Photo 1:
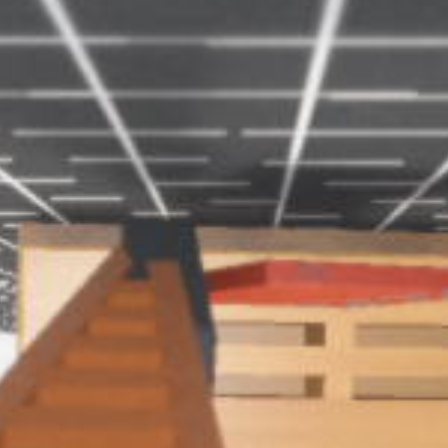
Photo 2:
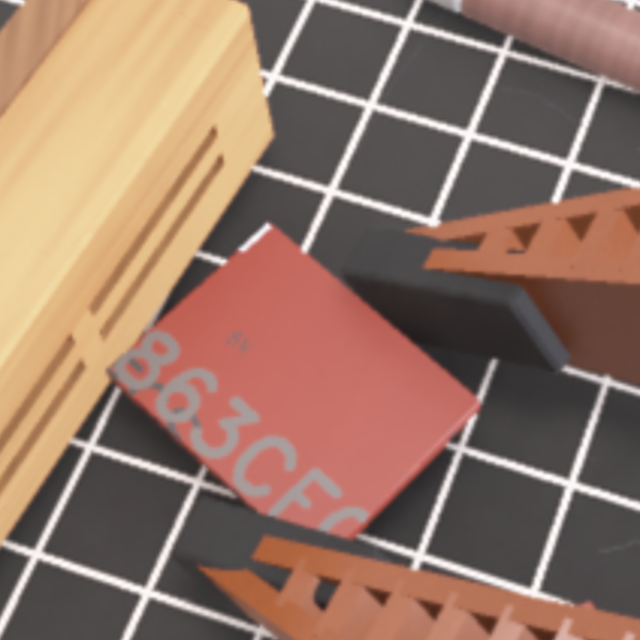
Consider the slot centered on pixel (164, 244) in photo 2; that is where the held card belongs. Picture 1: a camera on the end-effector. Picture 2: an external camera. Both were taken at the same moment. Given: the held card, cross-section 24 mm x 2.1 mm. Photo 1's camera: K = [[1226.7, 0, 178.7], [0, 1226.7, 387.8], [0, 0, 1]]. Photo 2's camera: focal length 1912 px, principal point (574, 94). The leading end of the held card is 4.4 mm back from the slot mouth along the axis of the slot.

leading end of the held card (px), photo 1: (247, 295)
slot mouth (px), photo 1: (216, 332)
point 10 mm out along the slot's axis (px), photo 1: (227, 331)
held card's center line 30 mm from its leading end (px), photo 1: (387, 278)
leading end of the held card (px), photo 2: (190, 298)
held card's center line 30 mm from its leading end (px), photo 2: (388, 473)
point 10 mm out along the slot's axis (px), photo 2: (243, 281)
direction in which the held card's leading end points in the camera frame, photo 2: [-0.75, -0.57, 0.33]
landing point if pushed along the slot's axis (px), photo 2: (155, 282)
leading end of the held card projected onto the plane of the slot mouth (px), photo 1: (242, 297)

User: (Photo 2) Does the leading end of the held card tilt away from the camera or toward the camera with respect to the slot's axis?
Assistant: away

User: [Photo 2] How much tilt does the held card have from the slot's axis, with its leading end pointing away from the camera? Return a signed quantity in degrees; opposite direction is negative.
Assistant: 5

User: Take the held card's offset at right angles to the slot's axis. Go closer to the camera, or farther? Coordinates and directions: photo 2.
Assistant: Closer.

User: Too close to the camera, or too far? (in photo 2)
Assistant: Too far.

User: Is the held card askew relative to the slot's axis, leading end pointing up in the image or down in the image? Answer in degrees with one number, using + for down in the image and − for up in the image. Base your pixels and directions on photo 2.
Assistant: -15

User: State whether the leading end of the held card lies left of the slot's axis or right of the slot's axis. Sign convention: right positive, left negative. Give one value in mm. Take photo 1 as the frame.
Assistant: 2.8

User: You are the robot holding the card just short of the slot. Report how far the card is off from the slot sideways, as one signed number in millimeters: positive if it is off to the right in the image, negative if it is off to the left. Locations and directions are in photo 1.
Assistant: +2.8 mm
